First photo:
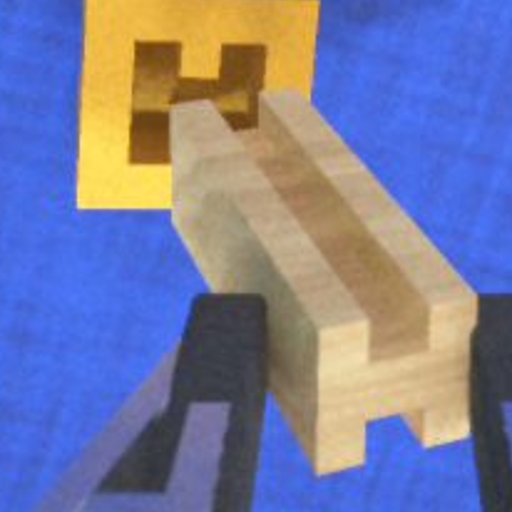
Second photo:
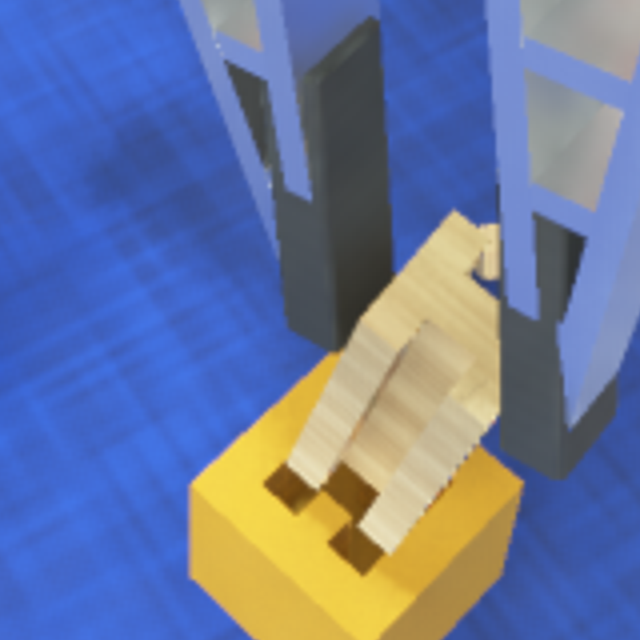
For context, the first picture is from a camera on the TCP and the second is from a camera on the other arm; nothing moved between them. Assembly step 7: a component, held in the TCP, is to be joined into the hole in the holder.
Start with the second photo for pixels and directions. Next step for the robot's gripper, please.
Swing the component's tail end 8.2° to the left and 9.9° further from the camera, pivoting on its tip. Turn it 5.2° clockwise, as seen from its tail end. Shift the component 2.1 mm to the left and 3.0 mm further from the camera. Then guide it straight in.

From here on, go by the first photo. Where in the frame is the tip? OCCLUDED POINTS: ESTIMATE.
(233, 154)

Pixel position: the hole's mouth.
(197, 104)

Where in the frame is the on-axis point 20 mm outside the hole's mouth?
(211, 167)

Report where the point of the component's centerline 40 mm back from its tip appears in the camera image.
(362, 336)

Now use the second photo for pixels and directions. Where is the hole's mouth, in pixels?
(357, 483)

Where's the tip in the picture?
(378, 458)

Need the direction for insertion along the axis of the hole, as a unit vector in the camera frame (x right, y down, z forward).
[-0.02, 0.70, 0.71]

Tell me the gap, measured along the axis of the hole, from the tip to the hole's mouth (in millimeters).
12.9 mm

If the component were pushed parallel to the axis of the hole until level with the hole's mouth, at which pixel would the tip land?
(371, 509)

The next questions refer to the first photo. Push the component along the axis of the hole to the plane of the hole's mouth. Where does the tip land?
(223, 114)
